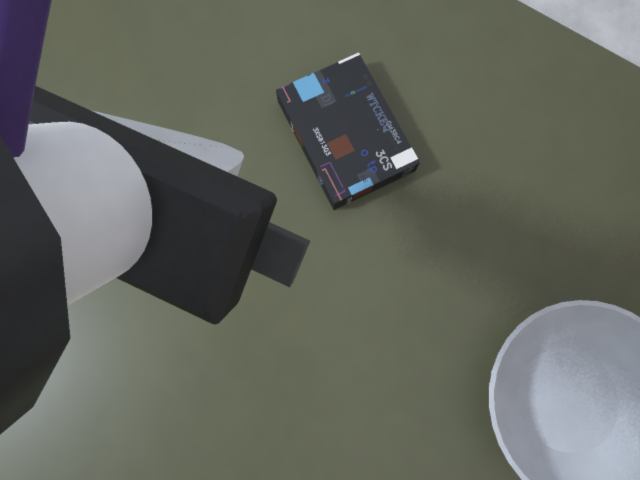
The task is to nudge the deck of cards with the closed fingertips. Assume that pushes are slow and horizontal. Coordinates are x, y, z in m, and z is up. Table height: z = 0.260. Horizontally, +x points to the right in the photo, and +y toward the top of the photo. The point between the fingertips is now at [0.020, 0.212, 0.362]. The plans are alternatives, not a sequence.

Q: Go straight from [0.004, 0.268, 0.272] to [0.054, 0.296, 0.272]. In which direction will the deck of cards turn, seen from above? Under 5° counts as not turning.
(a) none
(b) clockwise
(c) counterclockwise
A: b

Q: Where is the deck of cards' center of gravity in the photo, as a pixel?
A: [346, 131]

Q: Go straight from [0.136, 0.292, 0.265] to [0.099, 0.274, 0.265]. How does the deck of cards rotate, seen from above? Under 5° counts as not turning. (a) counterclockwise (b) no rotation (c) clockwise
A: b

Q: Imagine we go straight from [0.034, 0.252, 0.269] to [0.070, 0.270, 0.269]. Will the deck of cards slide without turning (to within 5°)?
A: No

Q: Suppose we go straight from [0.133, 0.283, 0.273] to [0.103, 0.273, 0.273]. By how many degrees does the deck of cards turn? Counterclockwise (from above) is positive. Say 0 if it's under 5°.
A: 0

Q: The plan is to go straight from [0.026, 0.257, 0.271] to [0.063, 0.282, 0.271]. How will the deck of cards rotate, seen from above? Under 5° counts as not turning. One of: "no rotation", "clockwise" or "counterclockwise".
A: clockwise

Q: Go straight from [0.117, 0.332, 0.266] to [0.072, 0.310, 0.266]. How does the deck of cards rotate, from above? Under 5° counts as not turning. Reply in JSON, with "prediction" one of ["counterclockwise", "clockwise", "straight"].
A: {"prediction": "counterclockwise"}

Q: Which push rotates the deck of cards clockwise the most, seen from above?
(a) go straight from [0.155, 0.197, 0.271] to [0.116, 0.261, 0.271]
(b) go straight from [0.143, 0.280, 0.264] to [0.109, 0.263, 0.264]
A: (b)

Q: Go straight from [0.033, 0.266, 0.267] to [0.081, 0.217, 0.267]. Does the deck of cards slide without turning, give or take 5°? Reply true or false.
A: false

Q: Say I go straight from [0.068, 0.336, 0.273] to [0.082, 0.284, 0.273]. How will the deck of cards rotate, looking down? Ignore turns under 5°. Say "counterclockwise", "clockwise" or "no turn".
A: no turn
